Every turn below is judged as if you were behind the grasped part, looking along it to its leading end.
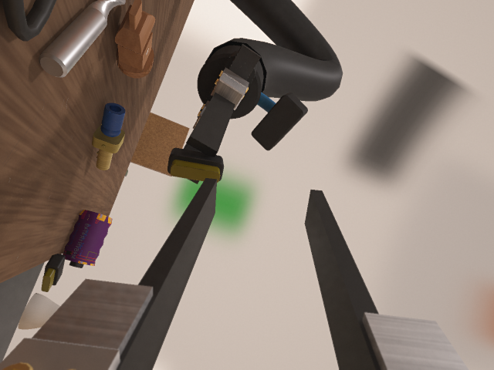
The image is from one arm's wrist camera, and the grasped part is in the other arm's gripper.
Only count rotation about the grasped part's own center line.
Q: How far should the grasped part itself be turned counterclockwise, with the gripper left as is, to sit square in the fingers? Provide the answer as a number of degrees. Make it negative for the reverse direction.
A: 18
